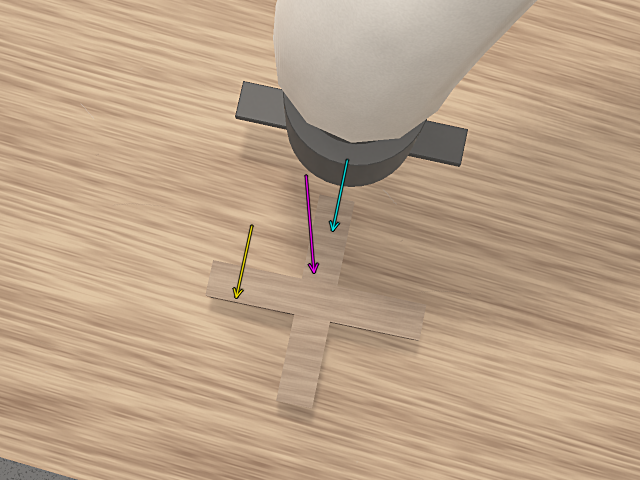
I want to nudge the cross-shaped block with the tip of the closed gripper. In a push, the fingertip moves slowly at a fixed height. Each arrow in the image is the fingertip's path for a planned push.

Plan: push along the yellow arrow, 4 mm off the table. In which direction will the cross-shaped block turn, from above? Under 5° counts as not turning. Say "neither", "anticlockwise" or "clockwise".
anticlockwise
